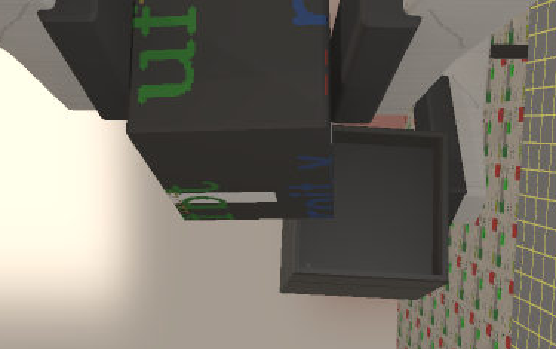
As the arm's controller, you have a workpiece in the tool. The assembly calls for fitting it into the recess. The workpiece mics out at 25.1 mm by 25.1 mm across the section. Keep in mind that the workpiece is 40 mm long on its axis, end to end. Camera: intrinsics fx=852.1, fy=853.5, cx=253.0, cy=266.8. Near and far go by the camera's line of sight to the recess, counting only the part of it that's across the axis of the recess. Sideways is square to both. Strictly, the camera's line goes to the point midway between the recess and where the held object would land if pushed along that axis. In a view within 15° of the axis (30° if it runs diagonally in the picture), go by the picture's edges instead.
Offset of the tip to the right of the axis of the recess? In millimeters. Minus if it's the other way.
-23.4

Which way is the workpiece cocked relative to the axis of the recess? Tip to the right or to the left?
right

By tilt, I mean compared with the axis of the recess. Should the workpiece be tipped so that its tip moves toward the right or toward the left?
Its tip should move toward the left.

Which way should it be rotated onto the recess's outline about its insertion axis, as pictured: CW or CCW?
CW

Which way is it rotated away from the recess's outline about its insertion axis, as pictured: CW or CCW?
CCW
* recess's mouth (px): [372, 201]
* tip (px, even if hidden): [259, 149]
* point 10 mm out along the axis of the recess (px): [382, 188]
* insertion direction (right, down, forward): [-0.06, 0.17, 0.98]
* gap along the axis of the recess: 31.2 mm
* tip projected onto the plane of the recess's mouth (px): [249, 195]
